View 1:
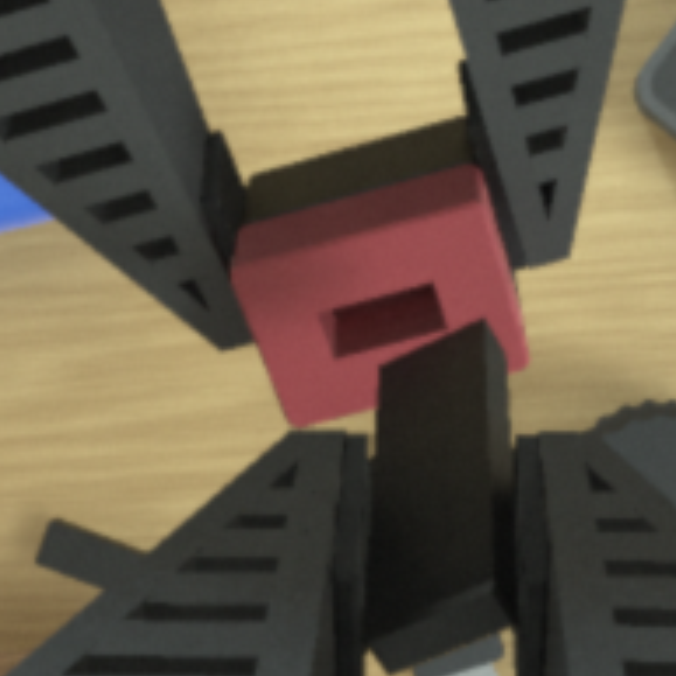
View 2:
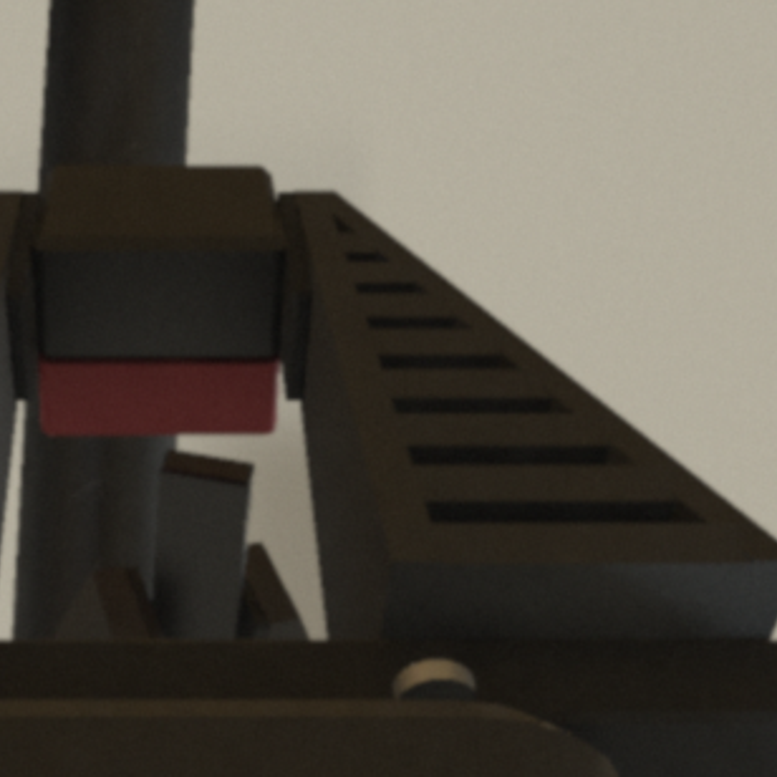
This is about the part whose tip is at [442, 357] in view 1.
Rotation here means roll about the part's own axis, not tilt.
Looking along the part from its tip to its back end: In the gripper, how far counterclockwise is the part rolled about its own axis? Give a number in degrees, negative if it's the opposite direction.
-29
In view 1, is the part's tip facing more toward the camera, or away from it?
away
